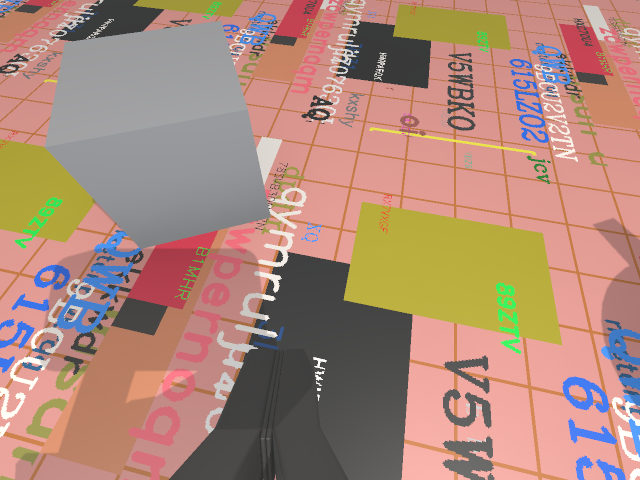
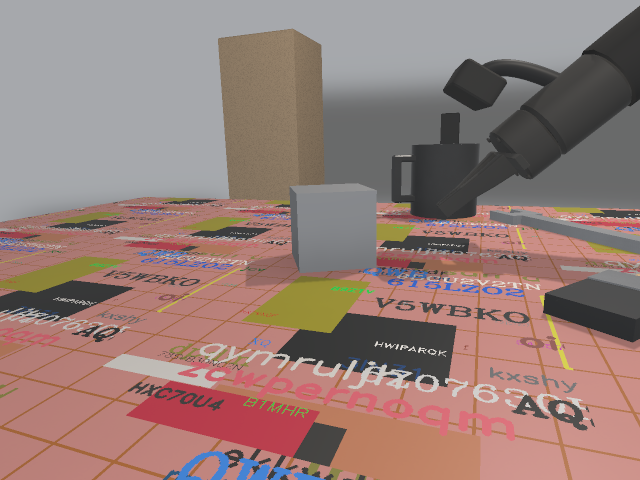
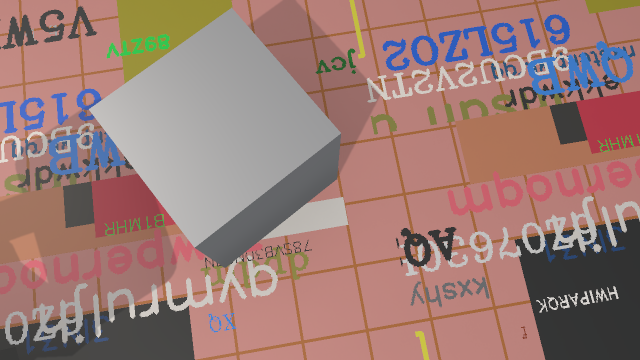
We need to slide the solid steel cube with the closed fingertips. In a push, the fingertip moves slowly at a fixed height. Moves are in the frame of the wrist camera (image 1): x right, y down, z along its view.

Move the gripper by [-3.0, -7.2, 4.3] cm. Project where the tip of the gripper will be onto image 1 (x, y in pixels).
[221, 155]

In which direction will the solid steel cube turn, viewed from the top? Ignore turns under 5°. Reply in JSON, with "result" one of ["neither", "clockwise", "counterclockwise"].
{"result": "counterclockwise"}
